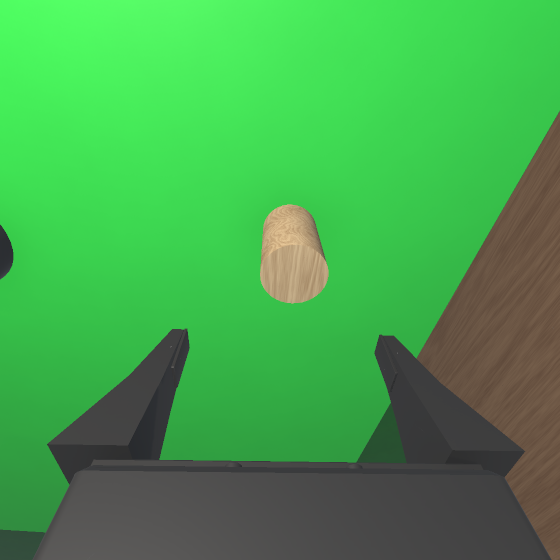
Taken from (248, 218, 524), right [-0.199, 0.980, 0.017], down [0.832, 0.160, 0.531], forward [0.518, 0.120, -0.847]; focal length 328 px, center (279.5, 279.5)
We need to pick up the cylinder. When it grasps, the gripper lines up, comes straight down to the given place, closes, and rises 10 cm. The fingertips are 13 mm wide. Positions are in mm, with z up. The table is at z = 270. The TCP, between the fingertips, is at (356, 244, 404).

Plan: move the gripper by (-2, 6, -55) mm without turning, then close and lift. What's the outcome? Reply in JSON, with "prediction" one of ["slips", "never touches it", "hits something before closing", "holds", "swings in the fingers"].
{"prediction": "never touches it"}
